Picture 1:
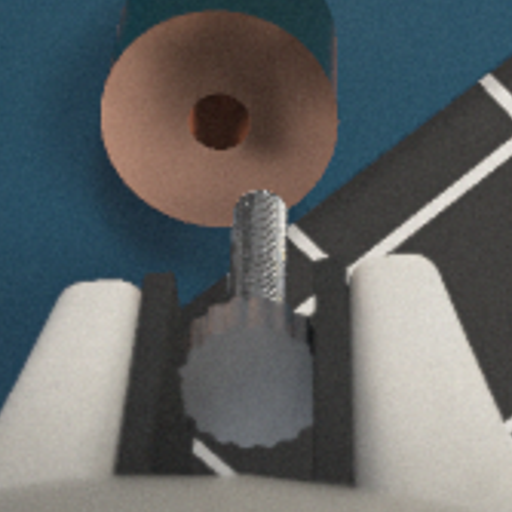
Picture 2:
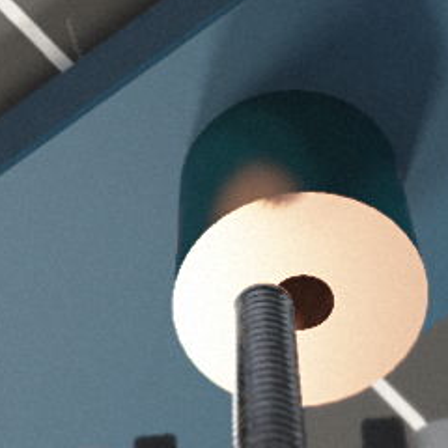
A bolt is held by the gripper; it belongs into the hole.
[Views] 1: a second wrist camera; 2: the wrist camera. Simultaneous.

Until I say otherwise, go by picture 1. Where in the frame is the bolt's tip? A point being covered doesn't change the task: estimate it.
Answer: (260, 211)

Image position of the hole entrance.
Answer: (219, 122)

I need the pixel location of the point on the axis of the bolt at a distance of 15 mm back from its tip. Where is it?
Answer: (255, 323)

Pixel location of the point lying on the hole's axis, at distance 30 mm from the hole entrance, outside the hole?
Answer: (198, 326)

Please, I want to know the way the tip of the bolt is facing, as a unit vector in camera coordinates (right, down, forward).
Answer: [-0.02, -0.55, 0.83]

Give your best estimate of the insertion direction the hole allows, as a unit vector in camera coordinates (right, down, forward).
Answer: [-0.02, -0.51, 0.86]

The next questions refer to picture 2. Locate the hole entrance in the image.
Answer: (301, 302)

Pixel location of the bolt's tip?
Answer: (263, 307)

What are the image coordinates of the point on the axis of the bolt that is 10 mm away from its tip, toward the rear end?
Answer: (268, 415)

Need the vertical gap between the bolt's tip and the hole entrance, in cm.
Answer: 0.62

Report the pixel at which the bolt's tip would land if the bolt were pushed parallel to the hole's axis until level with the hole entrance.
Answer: (259, 249)

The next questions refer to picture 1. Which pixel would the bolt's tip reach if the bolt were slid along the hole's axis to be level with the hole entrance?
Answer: (262, 173)

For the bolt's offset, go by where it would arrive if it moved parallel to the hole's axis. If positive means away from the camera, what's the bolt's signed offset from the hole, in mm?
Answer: +3.9 mm

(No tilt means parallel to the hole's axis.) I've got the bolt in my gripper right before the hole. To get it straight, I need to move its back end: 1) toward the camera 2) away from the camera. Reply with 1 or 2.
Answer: 1

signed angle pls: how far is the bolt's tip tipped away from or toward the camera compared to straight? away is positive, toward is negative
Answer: -2.5°

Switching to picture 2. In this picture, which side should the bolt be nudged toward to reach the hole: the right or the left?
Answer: It should be nudged toward the right.

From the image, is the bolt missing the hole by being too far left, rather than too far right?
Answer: Yes
